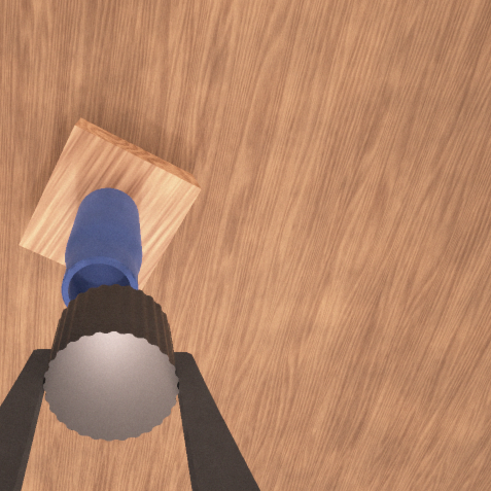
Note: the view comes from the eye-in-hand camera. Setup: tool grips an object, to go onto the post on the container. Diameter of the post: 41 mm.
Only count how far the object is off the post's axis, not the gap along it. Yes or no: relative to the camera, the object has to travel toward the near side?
No
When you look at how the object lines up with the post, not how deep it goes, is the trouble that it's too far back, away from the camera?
No
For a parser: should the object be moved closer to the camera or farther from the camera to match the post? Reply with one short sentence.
It should be moved farther from the camera.
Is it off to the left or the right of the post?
right
